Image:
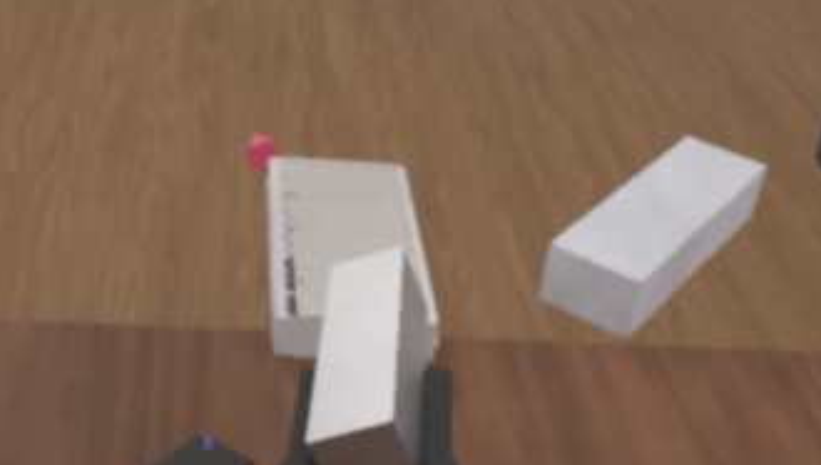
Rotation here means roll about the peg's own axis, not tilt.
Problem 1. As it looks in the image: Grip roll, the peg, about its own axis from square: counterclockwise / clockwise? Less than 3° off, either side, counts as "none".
Counterclockwise
